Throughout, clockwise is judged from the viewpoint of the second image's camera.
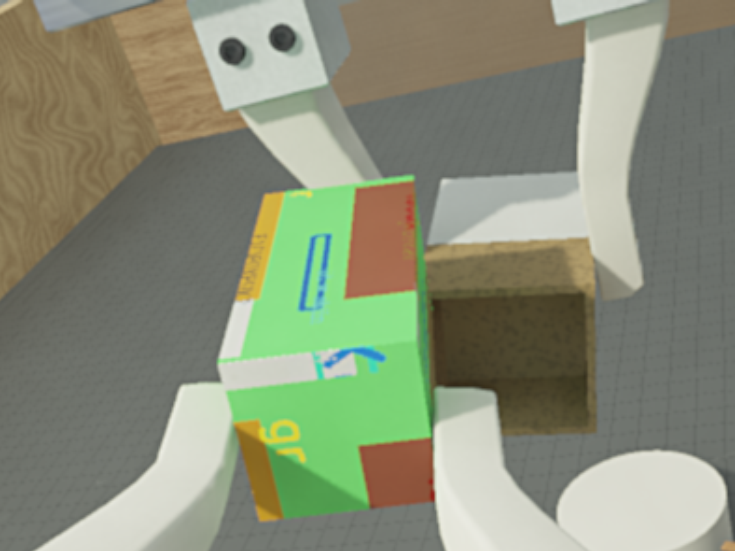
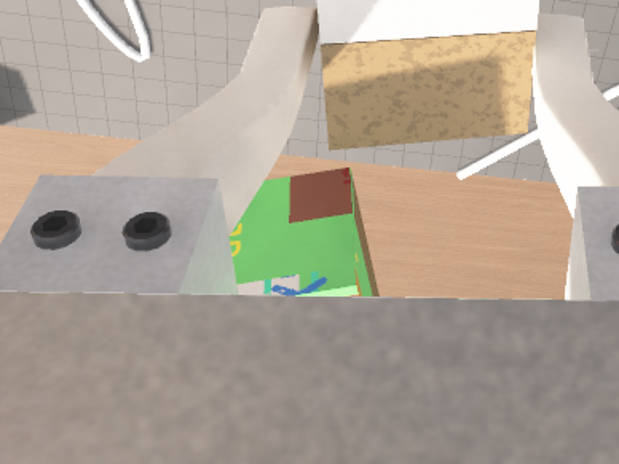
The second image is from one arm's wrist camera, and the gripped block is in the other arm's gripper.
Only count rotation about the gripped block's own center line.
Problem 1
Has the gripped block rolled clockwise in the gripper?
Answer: Yes
